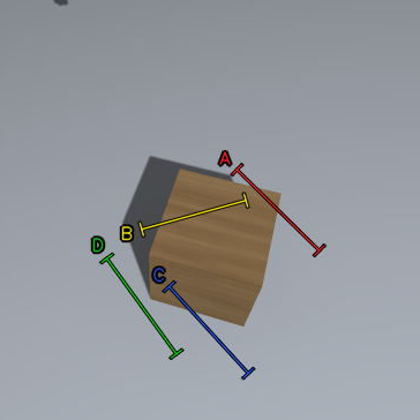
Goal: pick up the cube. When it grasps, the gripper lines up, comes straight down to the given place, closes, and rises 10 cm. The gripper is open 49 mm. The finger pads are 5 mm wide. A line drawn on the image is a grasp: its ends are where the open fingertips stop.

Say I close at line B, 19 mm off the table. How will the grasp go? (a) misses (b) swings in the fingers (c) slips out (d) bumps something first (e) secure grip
c
